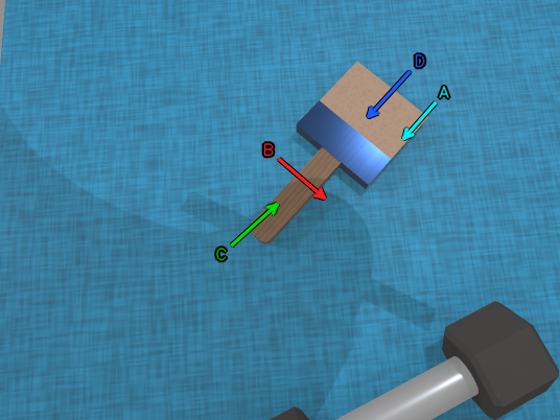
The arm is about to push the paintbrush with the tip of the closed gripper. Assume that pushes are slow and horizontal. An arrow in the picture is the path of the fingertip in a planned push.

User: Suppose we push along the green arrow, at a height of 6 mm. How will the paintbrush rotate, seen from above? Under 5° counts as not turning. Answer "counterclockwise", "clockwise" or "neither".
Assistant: neither
